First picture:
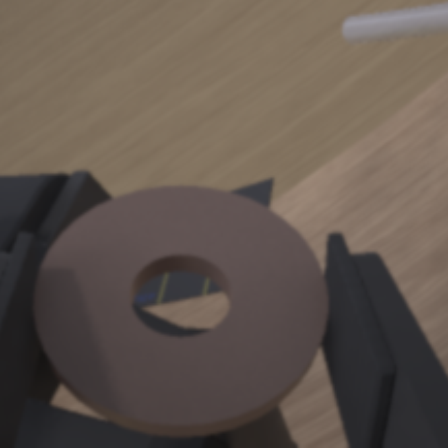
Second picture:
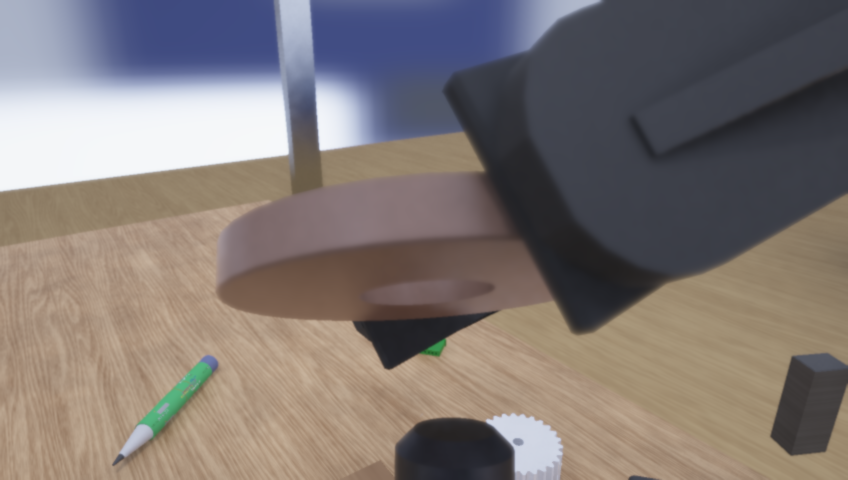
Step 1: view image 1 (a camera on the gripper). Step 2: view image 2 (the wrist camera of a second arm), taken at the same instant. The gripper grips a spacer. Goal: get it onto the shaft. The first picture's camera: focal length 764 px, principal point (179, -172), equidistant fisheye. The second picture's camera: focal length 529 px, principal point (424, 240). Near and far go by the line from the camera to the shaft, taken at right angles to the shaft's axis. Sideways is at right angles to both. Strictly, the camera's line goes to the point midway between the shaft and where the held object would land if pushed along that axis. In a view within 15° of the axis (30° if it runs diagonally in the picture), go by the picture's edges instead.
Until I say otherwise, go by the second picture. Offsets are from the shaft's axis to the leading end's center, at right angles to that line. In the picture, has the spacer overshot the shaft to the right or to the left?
It has overshot to the left.
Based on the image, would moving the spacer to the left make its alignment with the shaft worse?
Yes
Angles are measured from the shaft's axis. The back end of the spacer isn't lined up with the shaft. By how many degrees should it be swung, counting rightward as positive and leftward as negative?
+5.1°
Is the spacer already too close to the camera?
Yes
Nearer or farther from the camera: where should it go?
farther
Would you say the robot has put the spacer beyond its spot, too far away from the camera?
No
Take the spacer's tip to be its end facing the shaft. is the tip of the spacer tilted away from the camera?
no
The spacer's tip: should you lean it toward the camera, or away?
away
